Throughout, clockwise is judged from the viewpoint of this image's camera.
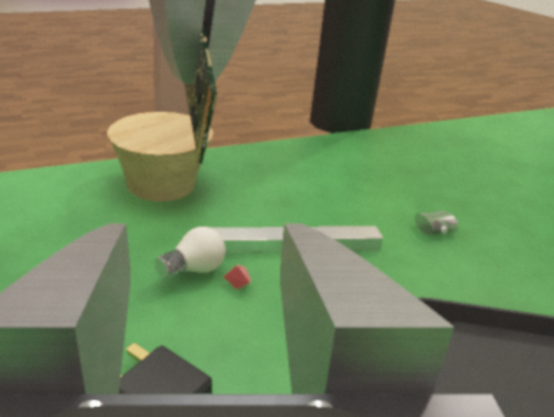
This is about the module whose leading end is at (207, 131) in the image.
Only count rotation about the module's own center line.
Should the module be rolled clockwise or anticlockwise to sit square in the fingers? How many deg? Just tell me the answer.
Clockwise, 5°

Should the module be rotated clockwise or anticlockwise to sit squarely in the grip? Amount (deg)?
Clockwise, 5°

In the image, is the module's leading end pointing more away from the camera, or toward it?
Toward
